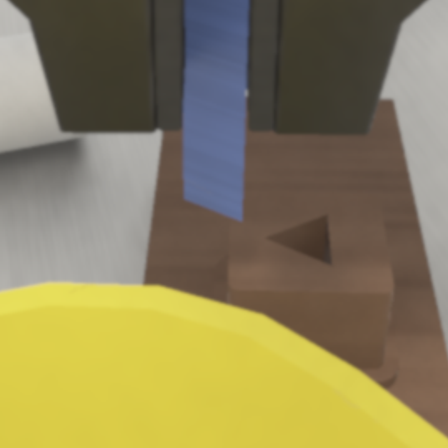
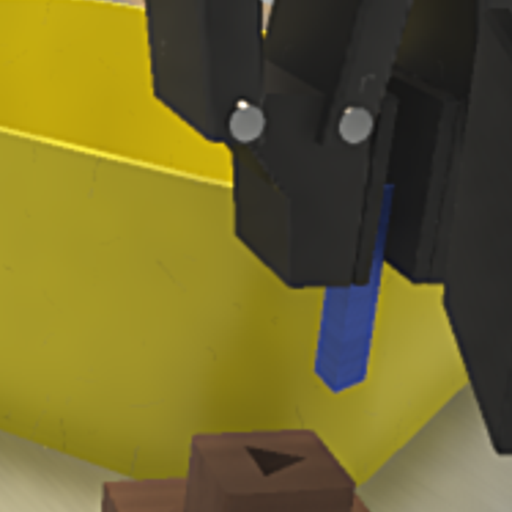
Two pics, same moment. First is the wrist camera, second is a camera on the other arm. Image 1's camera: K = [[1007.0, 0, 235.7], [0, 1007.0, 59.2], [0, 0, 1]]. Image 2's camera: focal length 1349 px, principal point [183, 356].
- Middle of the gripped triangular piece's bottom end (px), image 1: [222, 198]
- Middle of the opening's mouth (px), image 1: [307, 238]
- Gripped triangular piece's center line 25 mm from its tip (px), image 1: [225, 18]
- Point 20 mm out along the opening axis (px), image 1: [317, 111]
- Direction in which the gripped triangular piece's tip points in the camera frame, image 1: [-0.02, 0.84, 0.54]
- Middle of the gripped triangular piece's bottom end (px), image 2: [337, 381]
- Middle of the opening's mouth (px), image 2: [272, 460]
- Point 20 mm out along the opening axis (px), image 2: [288, 335]
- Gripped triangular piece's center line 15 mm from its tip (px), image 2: [351, 288]
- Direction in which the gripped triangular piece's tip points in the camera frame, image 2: [-0.09, 0.92, 0.39]
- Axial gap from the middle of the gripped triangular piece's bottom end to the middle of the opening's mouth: 10.3 mm
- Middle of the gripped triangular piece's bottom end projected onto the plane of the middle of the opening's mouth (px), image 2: [328, 442]
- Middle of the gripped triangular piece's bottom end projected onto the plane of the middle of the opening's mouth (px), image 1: [221, 262]
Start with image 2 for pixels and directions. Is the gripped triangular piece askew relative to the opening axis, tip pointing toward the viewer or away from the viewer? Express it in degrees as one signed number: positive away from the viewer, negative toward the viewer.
-0.4
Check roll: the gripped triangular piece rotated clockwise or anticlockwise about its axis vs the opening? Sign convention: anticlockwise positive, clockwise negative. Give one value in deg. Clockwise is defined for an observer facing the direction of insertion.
+1.5
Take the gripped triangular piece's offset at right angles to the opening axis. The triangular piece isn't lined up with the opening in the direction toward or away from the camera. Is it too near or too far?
Too far
